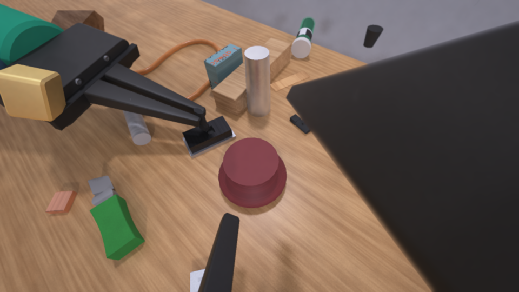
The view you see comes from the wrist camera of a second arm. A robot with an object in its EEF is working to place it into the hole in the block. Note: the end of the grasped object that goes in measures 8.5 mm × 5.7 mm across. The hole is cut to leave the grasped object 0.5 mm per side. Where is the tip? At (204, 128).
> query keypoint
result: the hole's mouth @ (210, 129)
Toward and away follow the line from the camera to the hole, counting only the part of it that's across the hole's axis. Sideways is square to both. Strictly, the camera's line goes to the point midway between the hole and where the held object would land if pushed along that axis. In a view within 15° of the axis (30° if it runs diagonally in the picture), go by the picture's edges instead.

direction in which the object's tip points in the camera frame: [-0.01, 0.53, 0.85]
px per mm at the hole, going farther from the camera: 0.7
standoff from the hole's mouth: 2 mm
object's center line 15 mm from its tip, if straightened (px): (200, 118)
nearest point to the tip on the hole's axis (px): (210, 128)
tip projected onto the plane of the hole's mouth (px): (205, 129)
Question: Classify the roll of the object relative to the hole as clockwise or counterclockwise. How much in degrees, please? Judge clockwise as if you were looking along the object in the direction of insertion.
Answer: Hard to tell from this view: probably between 5° counterclockwise and 43° counterclockwise. I'd look again from closer, or from another side.
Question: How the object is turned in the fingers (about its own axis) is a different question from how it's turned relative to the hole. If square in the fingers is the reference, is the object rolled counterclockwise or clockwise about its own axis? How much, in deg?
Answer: Can't tell exactly from this view: somewhere between 27° clockwise and 11° counterclockwise. I'd look again from closer, or from another side.
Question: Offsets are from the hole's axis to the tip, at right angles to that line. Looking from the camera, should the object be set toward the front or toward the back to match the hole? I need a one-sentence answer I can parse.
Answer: It should be set toward the front.
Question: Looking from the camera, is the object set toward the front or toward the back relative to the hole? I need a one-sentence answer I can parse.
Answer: It is set toward the back.
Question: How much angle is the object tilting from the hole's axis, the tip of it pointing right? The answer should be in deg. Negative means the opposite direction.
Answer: -1
